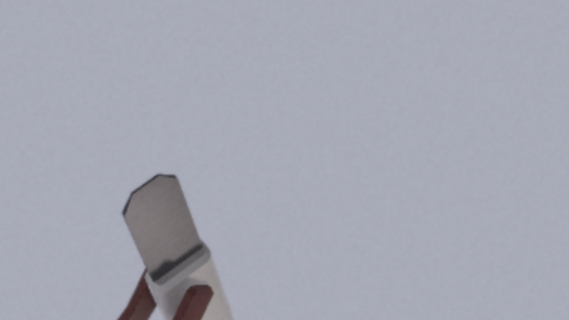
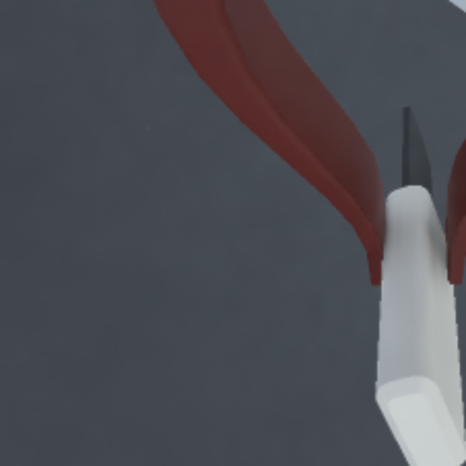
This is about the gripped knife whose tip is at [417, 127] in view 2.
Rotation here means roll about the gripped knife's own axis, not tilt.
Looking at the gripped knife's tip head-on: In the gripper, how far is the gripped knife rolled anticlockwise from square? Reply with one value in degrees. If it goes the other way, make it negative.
-18
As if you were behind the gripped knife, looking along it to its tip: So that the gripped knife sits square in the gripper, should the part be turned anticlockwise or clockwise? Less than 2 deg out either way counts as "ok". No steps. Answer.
clockwise
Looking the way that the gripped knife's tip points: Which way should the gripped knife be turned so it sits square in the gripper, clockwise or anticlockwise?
clockwise
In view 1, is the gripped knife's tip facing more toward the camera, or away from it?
toward
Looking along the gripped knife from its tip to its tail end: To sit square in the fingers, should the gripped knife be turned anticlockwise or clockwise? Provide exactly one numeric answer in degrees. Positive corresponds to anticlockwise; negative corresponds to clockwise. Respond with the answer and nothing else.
18
